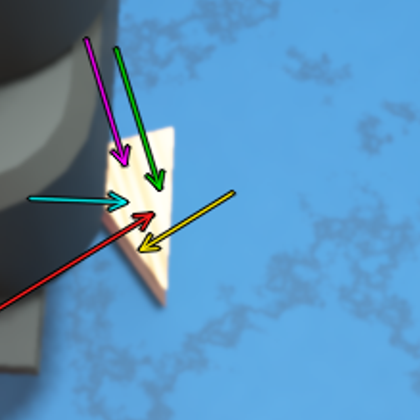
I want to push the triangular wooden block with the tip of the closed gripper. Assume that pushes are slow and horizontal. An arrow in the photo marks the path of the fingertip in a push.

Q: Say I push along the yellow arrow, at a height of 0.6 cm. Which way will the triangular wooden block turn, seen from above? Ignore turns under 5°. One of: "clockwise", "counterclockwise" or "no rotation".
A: clockwise
